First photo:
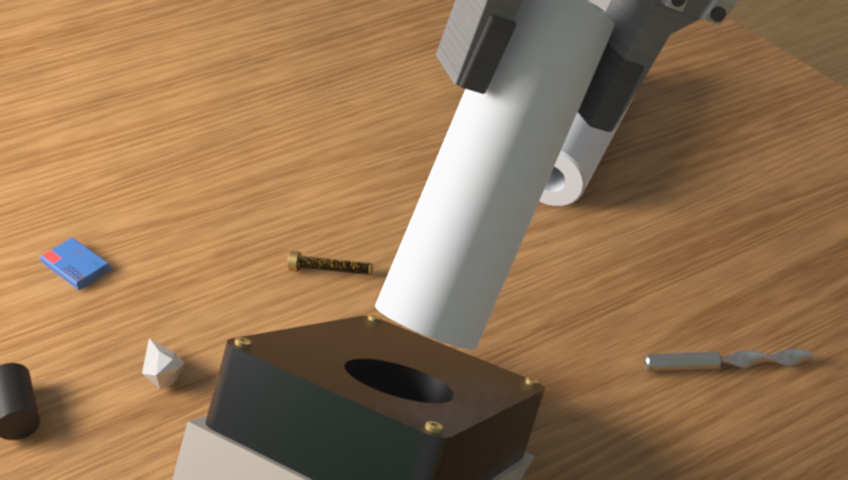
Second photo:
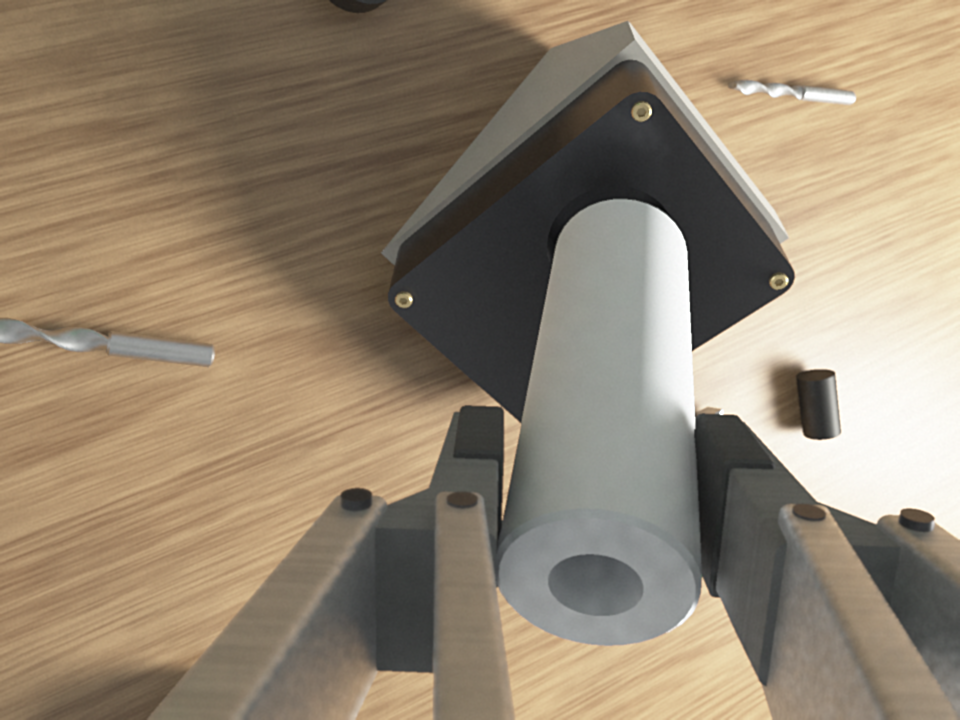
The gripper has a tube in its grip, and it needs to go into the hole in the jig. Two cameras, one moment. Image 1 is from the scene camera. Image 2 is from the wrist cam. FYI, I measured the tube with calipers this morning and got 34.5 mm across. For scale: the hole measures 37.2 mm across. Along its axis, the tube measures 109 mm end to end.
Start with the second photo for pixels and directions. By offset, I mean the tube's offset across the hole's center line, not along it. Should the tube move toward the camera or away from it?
away

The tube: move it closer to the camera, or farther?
Farther

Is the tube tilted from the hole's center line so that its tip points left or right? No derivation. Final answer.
right
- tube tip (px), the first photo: x=426, y=326
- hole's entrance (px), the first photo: x=399, y=380
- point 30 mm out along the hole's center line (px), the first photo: x=425, y=292
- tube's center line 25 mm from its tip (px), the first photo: x=456, y=253
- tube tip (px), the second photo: x=619, y=258
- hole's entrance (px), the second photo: x=610, y=244
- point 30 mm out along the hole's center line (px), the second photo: x=620, y=299
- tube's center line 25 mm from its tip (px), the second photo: x=616, y=309
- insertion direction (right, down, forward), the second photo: [0.03, -0.59, 0.81]
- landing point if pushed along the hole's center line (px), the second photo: x=612, y=222
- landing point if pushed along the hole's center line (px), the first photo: x=407, y=388
